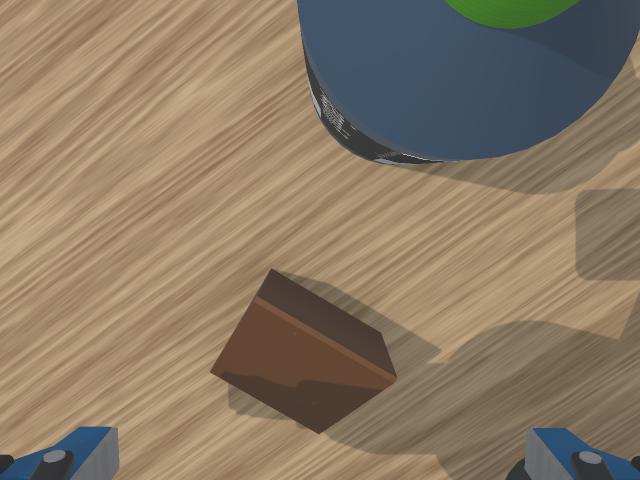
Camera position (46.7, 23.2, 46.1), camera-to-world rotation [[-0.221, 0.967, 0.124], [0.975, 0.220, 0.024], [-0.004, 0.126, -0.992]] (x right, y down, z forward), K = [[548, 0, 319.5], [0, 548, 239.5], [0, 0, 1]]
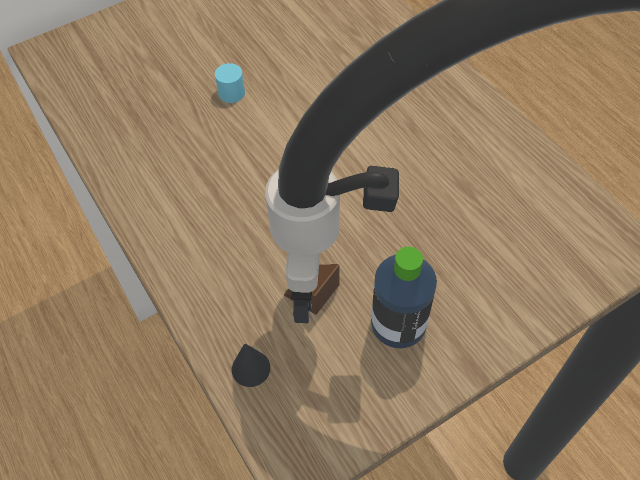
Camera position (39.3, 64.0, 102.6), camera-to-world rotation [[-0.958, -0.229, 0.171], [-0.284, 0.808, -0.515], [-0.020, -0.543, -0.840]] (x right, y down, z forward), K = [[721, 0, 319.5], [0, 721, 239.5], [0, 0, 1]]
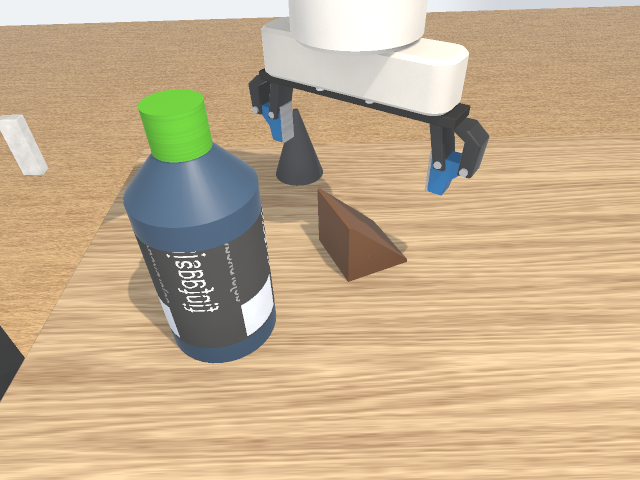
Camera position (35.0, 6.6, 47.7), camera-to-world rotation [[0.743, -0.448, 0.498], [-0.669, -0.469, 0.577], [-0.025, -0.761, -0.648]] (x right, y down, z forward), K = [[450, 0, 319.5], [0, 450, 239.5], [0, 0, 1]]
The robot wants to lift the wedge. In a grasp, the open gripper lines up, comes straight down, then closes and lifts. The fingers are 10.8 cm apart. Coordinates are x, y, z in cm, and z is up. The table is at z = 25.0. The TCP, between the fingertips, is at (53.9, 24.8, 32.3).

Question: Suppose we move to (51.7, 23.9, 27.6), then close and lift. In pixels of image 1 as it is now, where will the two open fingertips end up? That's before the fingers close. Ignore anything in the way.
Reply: (154, 316) and (466, 316)

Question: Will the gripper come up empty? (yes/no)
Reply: yes

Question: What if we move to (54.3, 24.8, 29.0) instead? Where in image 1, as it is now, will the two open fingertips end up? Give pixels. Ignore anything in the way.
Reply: (154, 408) and (484, 409)

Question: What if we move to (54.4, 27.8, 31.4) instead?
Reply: (230, 468) and (609, 469)

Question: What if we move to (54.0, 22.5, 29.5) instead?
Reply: (80, 392) and (420, 393)

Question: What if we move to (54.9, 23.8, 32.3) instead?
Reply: (76, 476) and (479, 478)

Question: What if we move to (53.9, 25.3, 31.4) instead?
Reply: (149, 435) and (532, 436)
